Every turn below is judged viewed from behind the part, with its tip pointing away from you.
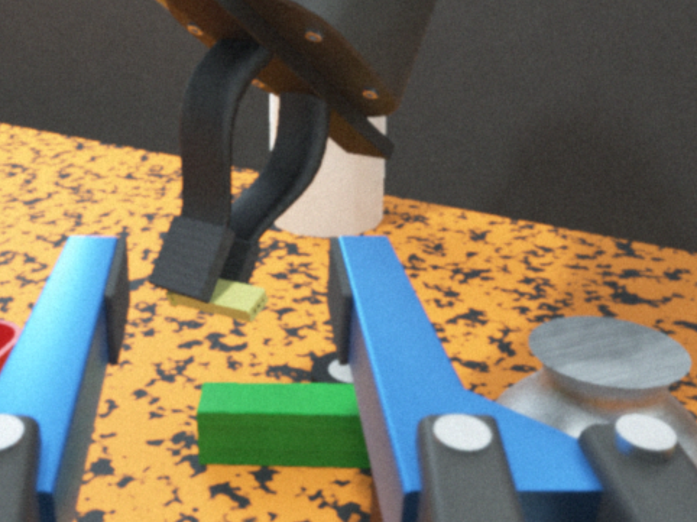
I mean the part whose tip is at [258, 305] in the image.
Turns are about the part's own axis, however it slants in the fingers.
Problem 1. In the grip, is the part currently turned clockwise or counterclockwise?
Counterclockwise
